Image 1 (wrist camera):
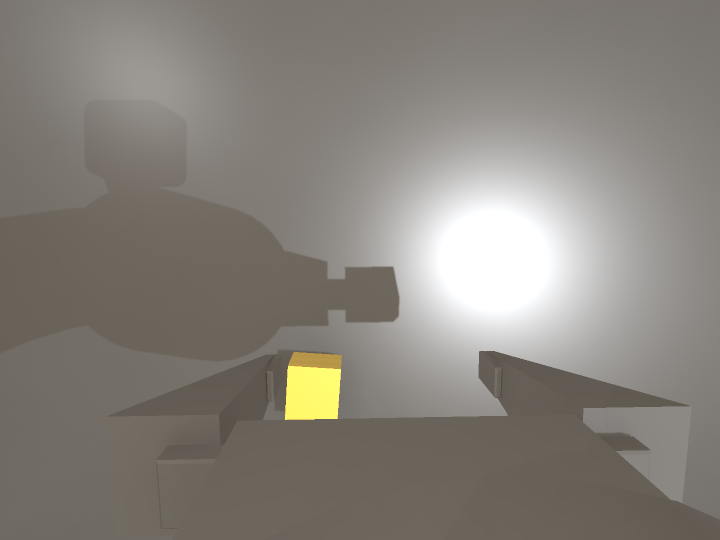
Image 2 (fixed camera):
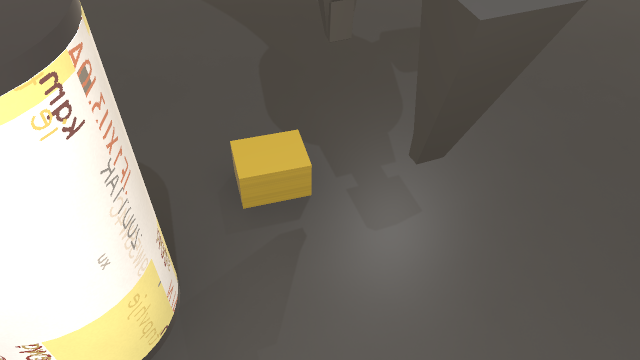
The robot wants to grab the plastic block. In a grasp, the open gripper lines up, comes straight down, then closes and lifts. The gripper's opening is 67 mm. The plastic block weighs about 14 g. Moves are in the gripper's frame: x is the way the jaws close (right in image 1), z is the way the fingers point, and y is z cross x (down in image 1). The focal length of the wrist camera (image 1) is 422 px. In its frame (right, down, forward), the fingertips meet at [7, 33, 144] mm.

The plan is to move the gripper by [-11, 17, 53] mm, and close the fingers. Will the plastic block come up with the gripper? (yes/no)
no
